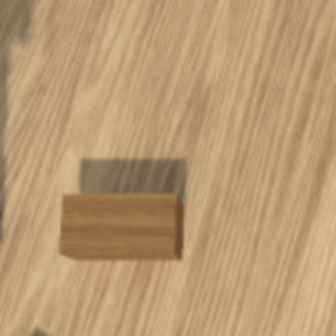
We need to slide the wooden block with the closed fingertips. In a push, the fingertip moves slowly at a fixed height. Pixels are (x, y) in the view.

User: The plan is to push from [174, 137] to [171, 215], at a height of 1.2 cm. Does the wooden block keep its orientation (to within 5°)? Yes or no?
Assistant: No
